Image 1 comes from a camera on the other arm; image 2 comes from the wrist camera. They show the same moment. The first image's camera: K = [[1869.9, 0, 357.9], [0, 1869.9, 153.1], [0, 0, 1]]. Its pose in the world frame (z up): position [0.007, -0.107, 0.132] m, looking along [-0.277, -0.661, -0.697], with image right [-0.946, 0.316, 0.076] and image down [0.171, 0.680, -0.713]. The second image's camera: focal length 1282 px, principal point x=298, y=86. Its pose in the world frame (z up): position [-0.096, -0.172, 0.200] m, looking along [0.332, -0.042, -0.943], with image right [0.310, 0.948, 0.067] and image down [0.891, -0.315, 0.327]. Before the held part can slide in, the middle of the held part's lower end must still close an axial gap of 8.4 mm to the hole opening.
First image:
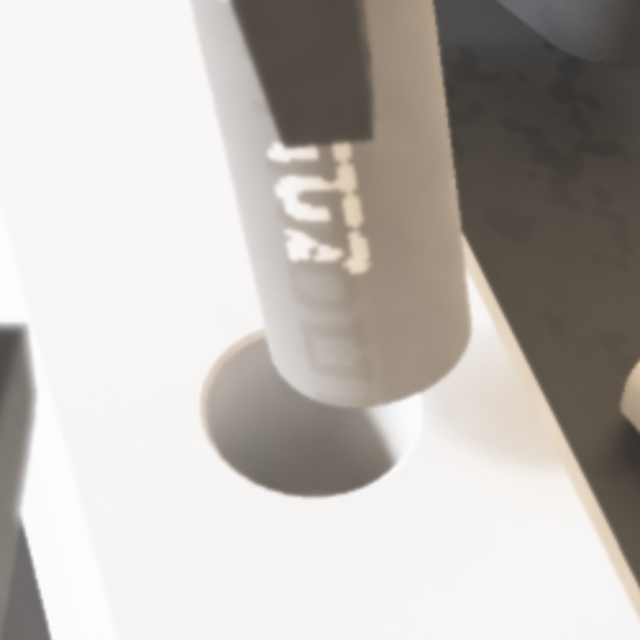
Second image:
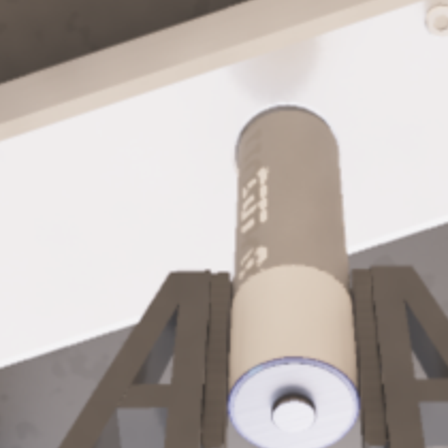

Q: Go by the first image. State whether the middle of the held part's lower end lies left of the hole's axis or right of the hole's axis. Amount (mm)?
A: Right, 3.6 mm

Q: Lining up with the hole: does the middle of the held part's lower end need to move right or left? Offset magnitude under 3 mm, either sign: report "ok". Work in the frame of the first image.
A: Left

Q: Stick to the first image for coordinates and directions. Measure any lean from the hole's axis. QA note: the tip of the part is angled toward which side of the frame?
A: Right

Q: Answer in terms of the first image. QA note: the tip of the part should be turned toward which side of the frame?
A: Left

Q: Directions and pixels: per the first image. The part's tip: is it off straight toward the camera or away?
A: Toward, by 2°.

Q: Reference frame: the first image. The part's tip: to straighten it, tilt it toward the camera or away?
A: Away, by 2°.
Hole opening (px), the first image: x=311, y=406
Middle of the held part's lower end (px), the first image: x=370, y=332
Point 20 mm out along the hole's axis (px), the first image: x=329, y=217
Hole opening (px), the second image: x=286, y=153
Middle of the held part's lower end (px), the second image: x=288, y=152
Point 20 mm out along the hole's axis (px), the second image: x=295, y=209
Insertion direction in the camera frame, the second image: [-0.07, -0.33, 0.94]
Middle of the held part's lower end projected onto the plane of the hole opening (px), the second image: x=285, y=130
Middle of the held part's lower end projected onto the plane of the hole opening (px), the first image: x=361, y=407

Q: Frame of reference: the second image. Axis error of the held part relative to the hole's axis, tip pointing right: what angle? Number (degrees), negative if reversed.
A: 4

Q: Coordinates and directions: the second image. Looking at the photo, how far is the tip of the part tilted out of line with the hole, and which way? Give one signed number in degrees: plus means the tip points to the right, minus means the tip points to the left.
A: 4°
